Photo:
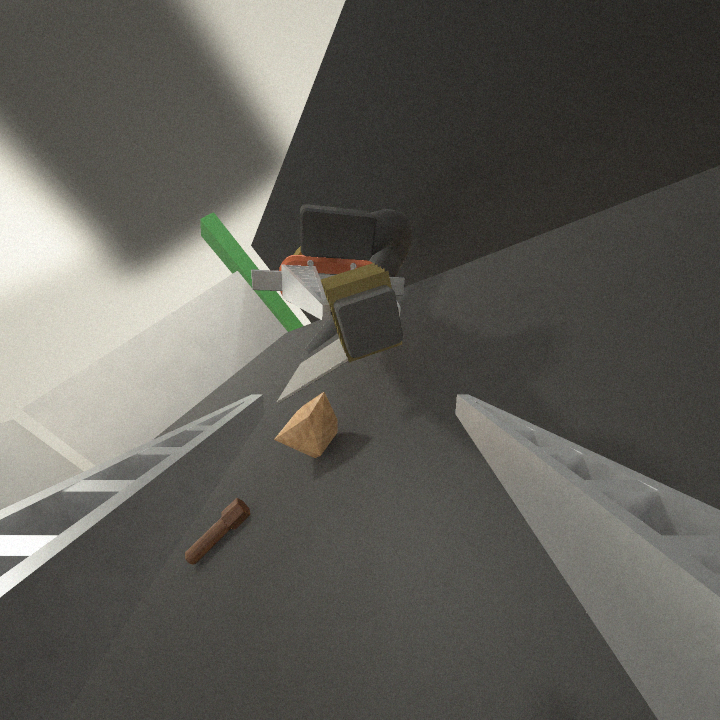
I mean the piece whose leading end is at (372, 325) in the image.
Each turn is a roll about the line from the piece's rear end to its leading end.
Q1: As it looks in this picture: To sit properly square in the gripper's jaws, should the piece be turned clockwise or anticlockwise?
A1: clockwise
